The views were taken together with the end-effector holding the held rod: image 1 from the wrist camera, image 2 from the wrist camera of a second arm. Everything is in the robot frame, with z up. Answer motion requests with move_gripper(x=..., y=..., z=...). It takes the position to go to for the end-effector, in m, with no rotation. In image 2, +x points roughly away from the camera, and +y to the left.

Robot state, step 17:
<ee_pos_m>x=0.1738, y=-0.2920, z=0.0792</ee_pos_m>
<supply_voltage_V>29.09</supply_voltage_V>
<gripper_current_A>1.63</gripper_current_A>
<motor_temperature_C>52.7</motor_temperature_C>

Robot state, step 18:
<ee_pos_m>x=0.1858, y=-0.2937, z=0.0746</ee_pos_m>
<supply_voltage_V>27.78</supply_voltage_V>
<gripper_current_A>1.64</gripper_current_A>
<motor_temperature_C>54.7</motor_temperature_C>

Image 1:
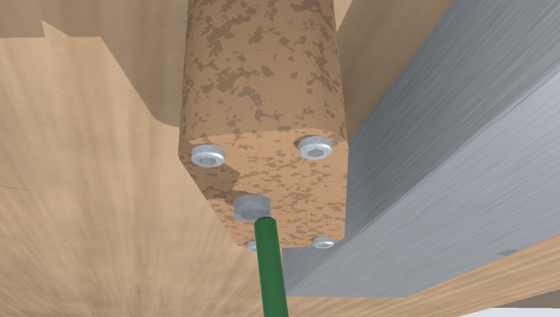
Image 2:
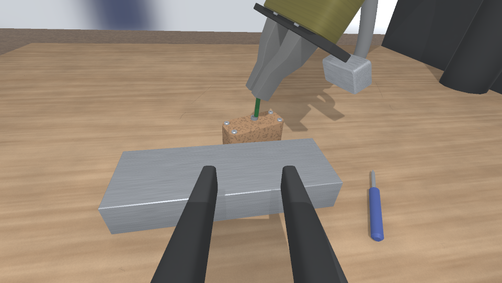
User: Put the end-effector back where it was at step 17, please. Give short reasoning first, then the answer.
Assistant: Now at x=0.1858, y=-0.2937, z=0.0746
Move by x=-0.0120, y=0.0017, z=0.0046
x: 0.1858 - 0.0120 = 0.1738
y: -0.2937 + 0.0017 = -0.2920
z: 0.0746 + 0.0046 = 0.0792
Final answer: move_gripper(x=0.1738, y=-0.2920, z=0.0792)
